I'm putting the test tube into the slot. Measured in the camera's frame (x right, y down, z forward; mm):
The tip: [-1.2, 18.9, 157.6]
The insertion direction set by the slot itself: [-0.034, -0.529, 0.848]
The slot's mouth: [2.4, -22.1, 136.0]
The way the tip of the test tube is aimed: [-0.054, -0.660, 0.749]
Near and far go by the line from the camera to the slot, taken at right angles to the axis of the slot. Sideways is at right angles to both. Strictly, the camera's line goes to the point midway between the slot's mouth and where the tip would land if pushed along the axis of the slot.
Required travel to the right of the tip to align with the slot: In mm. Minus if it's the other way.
+6.7
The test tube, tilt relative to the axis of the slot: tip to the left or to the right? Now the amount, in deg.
1 degree left
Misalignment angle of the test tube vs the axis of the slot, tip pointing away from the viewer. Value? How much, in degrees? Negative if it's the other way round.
-9
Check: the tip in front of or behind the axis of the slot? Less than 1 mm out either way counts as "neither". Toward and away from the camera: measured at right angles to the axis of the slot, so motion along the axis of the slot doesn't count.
Behind
